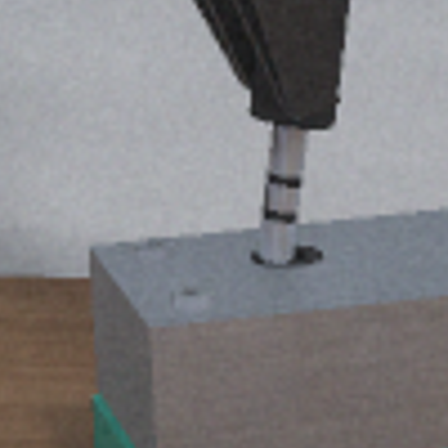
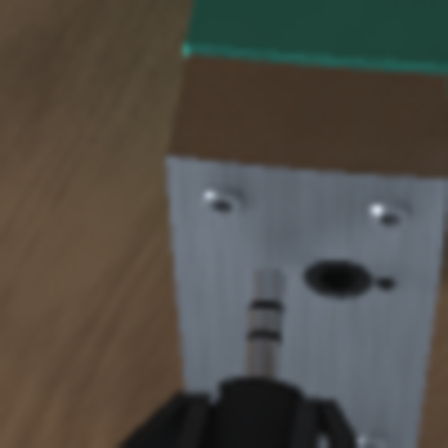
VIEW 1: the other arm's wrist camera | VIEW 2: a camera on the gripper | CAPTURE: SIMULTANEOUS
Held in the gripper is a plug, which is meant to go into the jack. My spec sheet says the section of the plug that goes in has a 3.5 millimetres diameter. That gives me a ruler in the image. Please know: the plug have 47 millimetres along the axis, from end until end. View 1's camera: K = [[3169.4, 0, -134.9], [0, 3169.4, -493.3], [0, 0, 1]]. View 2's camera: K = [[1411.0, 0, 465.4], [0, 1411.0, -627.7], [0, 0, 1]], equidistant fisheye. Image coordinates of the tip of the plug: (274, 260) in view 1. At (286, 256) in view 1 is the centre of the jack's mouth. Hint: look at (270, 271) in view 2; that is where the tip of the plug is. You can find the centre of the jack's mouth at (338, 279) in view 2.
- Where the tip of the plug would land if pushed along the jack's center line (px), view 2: (271, 257)
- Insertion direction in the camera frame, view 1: [0.06, 1.00, 0.06]
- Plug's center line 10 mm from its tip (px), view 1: (286, 159)
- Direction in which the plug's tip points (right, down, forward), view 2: [-0.01, -0.46, 0.89]
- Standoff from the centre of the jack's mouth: 1.9 mm
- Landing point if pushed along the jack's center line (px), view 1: (275, 279)
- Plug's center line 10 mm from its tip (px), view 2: (263, 356)
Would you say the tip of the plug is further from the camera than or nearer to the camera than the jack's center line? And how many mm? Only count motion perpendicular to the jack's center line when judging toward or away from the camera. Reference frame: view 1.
7.5 mm nearer
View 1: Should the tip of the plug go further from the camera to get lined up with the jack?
Yes
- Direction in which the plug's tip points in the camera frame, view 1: [-0.12, 0.99, 0.02]
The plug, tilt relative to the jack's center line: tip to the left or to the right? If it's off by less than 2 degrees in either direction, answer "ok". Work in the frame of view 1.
Left
